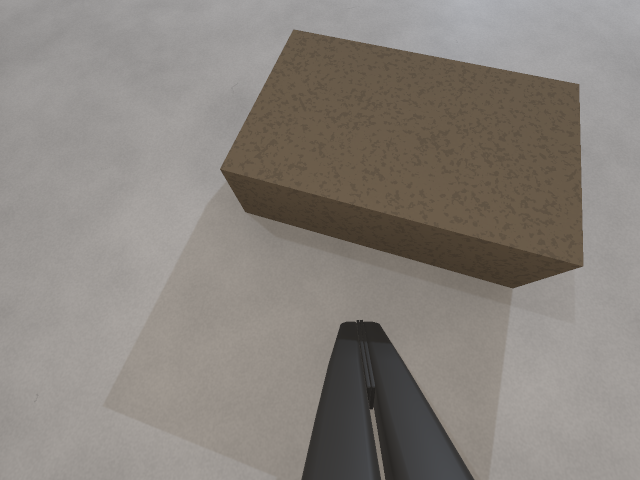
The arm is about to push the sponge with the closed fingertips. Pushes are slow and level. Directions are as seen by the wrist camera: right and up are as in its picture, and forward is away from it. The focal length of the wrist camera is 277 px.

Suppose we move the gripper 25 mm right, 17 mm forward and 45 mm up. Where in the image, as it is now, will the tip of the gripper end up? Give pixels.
(421, 188)

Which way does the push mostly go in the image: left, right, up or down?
up

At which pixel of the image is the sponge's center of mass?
(398, 153)

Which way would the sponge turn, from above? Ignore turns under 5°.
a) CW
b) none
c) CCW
c

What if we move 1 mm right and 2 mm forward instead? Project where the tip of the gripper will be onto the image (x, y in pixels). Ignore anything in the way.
(362, 327)

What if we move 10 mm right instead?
(391, 329)

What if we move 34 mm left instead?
(244, 329)
